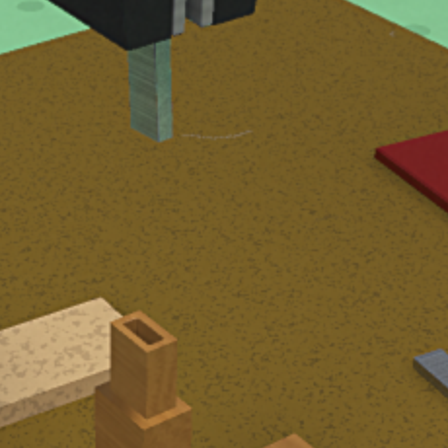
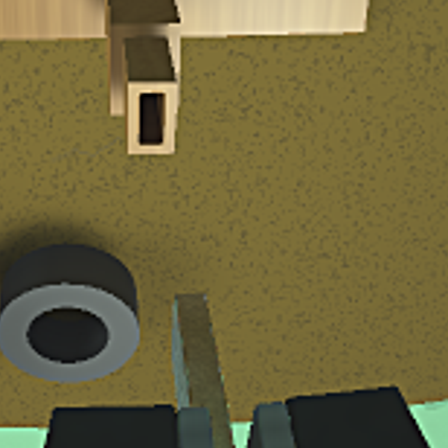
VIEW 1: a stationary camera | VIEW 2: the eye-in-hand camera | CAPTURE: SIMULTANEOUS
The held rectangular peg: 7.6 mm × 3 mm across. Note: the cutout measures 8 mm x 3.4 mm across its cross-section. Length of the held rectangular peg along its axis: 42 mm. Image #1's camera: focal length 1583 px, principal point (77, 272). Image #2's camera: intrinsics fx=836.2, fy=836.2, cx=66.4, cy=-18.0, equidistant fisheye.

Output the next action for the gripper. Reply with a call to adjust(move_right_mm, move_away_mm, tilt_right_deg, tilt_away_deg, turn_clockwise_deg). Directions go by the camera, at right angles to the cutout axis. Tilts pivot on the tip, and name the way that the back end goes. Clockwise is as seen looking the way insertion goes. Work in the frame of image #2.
adjust(-0.8, -0.7, -1, 4, 0)
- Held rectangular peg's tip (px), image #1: (151, 132)
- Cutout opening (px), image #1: (143, 330)
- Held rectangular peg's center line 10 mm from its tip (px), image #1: (149, 73)
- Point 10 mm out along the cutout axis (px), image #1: (143, 281)
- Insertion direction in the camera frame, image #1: [0.02, 0.84, 0.54]
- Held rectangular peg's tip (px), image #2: (188, 323)
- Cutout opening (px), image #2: (151, 119)
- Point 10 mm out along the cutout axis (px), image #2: (157, 160)
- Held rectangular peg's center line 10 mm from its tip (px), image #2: (199, 396)
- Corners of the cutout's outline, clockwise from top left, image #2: (139, 93), (165, 92), (163, 144), (138, 144)
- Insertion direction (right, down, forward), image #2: [0.02, -0.36, 0.93]
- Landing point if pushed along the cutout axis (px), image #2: (158, 122)
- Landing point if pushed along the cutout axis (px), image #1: (149, 330)
